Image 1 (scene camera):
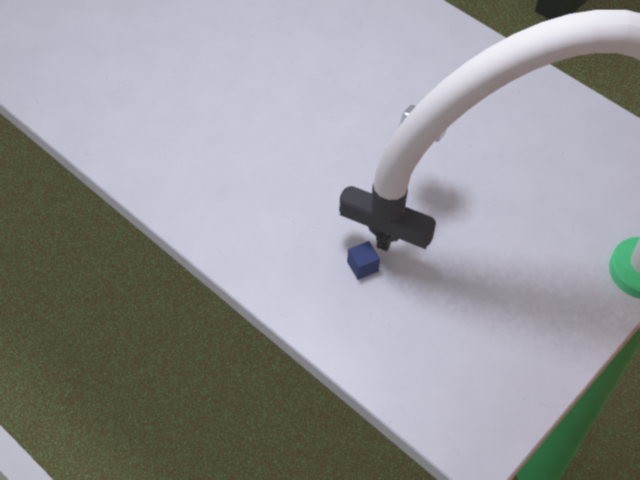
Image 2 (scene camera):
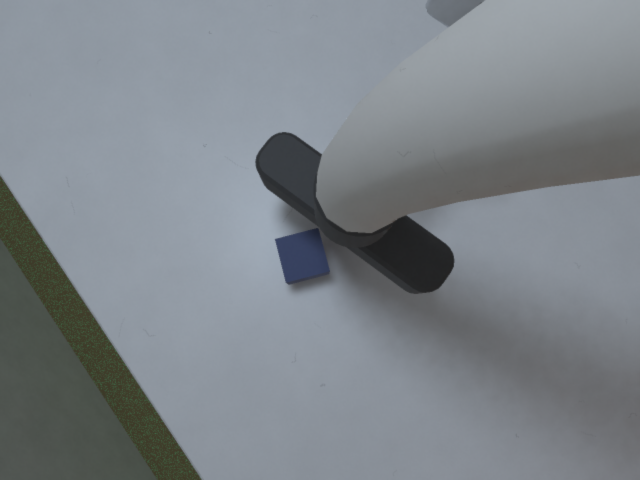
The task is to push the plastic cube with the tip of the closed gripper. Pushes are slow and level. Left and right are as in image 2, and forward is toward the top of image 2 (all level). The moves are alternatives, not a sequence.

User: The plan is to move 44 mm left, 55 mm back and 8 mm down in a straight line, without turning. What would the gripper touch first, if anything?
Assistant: The plastic cube

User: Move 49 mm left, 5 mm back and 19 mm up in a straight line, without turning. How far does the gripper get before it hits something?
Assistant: About 10 mm

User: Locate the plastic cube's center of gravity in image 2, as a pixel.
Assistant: (303, 257)

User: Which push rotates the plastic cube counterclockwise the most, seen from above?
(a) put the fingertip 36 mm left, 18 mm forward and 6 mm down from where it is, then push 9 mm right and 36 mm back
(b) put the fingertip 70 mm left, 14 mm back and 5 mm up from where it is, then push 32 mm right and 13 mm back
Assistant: (b)

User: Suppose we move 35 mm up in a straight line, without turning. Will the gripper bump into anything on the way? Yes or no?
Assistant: No

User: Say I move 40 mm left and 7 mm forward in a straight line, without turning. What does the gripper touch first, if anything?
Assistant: The plastic cube

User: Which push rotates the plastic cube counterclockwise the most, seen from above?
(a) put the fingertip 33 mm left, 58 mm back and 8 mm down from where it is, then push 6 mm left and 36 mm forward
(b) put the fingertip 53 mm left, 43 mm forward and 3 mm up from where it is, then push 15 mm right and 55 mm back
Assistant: (b)

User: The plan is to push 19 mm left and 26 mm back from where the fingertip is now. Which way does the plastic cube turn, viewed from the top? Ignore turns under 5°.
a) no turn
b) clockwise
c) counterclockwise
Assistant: b

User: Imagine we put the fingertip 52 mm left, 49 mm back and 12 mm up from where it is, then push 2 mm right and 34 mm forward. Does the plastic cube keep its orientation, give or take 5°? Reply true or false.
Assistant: false

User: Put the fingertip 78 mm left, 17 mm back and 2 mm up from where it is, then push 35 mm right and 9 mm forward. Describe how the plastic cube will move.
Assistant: It slides, and turns clockwise by about 25° (seen from above).
